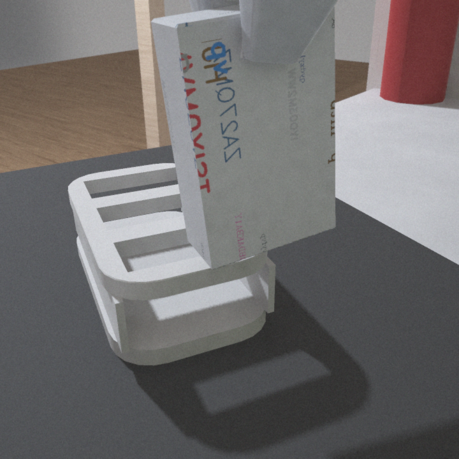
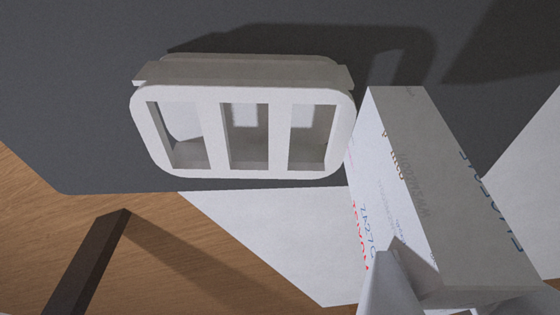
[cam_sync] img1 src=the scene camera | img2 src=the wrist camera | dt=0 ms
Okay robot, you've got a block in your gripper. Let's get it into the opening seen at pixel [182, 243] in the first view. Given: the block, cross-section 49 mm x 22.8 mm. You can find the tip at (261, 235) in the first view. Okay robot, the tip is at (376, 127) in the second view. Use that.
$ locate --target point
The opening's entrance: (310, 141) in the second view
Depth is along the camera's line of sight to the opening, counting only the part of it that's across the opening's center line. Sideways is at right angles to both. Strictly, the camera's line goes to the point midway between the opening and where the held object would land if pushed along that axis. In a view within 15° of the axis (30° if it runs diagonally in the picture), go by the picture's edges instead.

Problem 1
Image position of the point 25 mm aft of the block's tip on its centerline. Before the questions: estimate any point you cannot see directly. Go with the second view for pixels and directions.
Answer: (390, 168)

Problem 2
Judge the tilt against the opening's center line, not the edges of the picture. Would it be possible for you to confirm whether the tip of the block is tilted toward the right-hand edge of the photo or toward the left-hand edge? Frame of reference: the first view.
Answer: It is tilted toward the right-hand edge.

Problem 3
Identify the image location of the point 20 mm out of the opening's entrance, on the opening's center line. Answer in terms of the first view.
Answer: (179, 198)

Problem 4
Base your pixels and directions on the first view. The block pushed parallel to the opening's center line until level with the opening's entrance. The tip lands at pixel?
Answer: (260, 265)

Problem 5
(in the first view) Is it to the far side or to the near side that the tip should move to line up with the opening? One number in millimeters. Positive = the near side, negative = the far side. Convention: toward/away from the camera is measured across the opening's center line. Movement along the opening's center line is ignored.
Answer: -18.6

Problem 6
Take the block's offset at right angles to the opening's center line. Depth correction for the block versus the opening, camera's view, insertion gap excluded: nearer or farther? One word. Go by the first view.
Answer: farther

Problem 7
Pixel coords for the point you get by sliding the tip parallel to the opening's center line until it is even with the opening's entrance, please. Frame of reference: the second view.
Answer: (369, 112)

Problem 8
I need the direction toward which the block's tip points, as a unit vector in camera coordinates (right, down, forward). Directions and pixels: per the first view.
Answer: [0.10, 0.87, 0.49]

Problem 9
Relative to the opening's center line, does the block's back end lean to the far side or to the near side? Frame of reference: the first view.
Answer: Near side

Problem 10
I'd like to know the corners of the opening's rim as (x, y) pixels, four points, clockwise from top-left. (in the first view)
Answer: (113, 242), (228, 219), (252, 244), (127, 272)

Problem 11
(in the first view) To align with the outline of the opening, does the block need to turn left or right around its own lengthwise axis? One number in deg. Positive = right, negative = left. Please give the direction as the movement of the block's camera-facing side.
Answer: -1

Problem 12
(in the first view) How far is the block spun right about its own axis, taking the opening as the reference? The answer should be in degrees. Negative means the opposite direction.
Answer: +1

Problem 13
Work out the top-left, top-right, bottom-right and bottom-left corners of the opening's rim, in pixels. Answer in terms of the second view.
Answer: (292, 103), (341, 104), (325, 171), (287, 170)

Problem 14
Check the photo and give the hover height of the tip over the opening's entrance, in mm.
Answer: 12.7

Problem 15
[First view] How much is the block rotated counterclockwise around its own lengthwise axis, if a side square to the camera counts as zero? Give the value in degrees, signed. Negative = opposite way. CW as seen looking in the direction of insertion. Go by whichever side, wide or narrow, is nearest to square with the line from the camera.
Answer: +25

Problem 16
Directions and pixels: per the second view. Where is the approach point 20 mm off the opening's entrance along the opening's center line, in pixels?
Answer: (314, 166)
